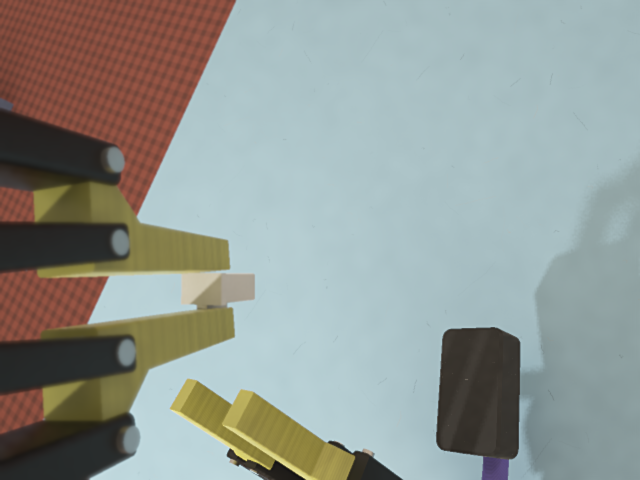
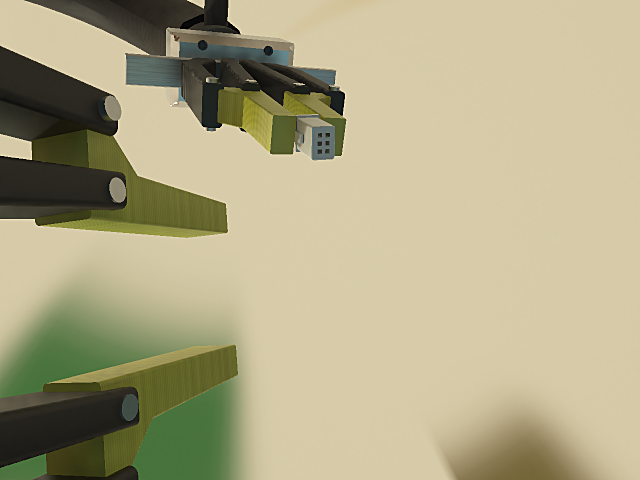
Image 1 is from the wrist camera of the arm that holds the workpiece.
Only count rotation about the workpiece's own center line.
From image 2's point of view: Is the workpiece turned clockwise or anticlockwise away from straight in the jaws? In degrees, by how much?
4.7° anticlockwise
